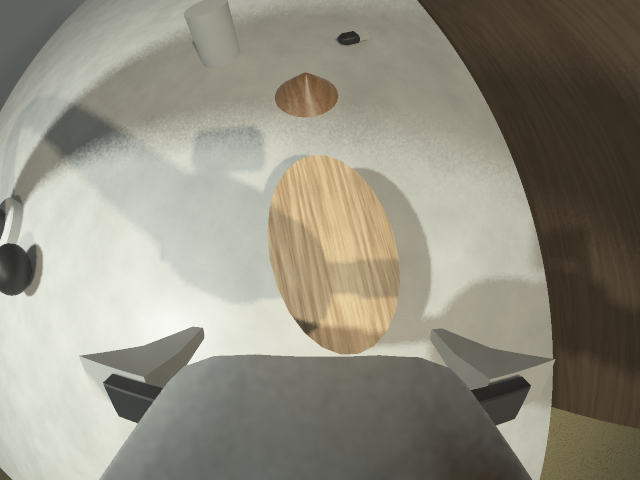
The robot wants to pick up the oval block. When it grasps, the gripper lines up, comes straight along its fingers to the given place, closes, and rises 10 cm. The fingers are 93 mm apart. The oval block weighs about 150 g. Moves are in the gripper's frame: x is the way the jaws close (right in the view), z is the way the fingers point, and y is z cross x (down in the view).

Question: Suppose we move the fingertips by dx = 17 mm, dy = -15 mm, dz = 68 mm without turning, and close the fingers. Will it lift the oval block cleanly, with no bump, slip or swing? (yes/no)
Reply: yes
